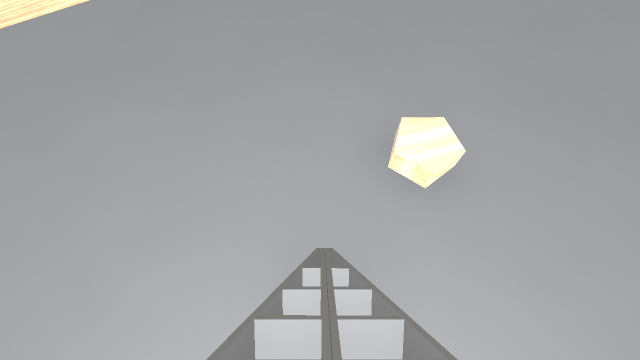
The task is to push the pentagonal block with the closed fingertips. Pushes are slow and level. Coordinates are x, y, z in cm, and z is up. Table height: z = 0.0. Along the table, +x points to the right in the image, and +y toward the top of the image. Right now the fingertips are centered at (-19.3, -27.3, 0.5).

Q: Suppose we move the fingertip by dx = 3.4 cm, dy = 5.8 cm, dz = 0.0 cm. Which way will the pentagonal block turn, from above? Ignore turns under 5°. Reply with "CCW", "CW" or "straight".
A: CW
